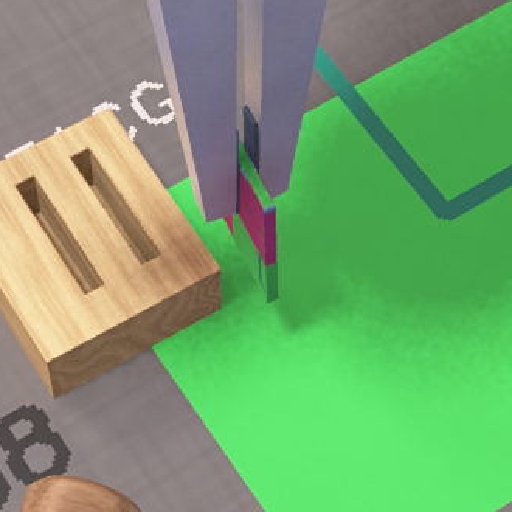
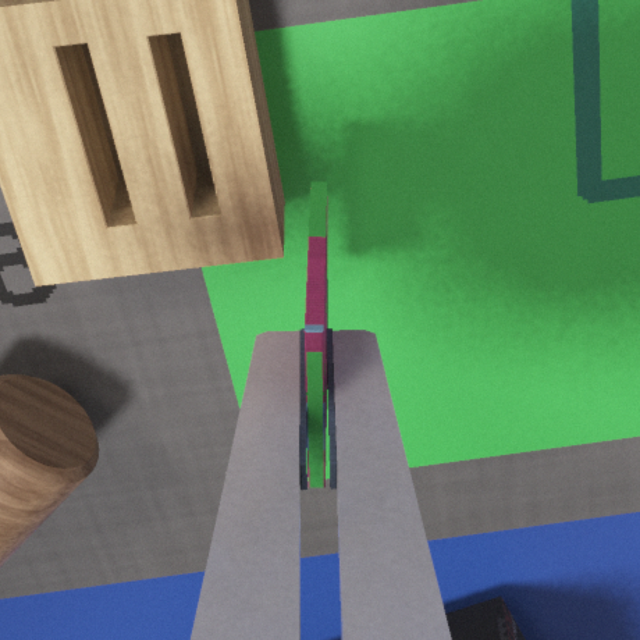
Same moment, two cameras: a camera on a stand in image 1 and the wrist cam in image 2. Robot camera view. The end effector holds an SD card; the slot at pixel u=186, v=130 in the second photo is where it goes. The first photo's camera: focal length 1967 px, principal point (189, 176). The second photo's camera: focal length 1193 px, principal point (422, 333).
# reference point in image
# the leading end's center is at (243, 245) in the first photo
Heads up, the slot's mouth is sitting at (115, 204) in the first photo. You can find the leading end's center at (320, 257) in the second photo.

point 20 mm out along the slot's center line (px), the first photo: (108, 143)
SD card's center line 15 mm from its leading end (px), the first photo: (240, 202)
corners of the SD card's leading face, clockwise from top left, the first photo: (209, 193), (220, 189), (278, 299), (267, 304)
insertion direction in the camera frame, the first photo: [0.02, 0.52, 0.85]
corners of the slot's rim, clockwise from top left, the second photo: (147, 37), (180, 33), (220, 215), (191, 218)
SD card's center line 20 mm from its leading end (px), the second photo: (317, 349)
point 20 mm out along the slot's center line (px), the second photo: (172, 214)
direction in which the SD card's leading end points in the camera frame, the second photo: [-0.05, -0.61, 0.79]
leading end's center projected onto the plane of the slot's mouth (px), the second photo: (319, 248)
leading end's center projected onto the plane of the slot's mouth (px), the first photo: (243, 251)
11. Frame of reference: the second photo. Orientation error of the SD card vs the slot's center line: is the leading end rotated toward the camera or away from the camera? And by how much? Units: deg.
0°
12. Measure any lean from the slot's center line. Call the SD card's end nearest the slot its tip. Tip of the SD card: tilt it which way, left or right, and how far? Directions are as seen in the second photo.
2° to the left
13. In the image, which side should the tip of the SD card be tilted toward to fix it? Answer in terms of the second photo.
Left
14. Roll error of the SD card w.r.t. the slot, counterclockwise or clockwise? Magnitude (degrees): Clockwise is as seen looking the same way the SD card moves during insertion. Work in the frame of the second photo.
clockwise, 7°
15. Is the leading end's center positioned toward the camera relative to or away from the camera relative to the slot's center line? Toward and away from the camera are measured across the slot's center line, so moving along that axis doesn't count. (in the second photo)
away
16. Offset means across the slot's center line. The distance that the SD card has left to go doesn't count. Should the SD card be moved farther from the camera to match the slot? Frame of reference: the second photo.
No
